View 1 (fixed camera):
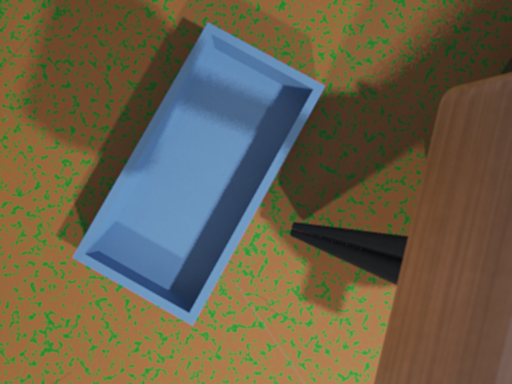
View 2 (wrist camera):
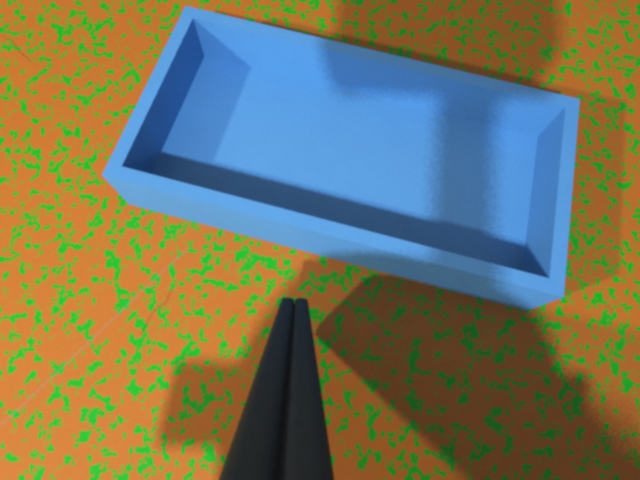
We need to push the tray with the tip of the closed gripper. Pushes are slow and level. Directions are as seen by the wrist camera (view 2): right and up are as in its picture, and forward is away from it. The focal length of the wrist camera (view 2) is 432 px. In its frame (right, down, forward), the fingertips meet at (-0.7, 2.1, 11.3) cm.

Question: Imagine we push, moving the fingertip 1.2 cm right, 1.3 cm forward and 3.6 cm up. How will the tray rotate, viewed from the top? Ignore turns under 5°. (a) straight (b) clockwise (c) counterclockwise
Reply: a

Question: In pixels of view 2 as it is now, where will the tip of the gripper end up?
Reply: (337, 187)

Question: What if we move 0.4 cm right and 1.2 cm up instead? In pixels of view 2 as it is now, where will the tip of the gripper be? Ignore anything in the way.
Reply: (309, 272)

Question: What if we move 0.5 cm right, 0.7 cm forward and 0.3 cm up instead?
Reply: (313, 303)
